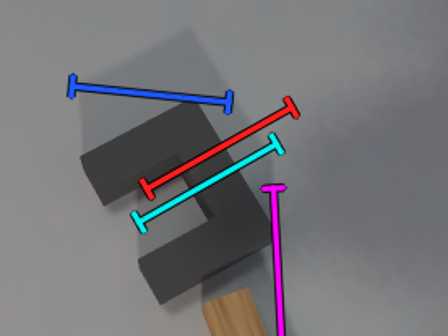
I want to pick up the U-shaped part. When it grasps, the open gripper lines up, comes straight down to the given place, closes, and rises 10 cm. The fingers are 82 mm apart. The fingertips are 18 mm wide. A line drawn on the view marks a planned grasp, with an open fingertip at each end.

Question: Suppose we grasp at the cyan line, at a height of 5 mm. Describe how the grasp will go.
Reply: It's held firmly, and lifts cleanly.
